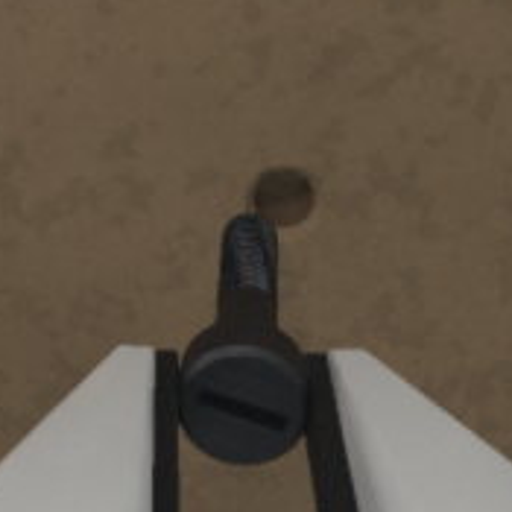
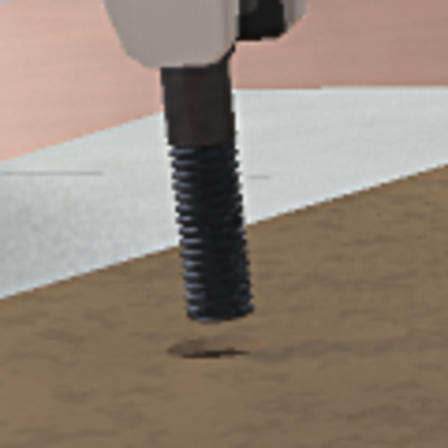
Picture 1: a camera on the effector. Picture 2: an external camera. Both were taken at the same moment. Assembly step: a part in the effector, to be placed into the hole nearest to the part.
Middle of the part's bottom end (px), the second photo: [220, 313]
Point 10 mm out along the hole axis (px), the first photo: [294, 258]
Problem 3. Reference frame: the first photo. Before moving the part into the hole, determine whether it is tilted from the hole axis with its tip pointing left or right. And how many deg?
Right, 4 deg
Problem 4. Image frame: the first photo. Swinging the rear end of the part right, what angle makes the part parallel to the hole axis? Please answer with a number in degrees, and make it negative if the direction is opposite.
4
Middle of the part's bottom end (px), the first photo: [250, 237]
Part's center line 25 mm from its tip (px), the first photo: [242, 404]
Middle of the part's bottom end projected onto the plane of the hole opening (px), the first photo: [248, 220]
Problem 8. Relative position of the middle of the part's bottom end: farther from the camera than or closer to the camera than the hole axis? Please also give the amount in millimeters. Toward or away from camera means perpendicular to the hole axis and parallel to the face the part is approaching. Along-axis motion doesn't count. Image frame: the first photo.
Farther, 1.2 mm
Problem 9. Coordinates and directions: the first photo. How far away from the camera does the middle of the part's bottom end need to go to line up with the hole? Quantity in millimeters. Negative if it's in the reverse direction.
-1.2
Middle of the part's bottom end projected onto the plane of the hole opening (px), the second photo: [224, 357]
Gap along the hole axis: 3.2 mm
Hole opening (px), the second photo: [216, 347]
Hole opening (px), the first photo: [284, 203]
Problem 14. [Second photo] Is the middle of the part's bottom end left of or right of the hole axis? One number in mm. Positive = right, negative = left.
0.5
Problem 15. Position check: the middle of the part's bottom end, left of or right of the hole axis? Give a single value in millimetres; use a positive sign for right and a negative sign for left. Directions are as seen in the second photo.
0.5
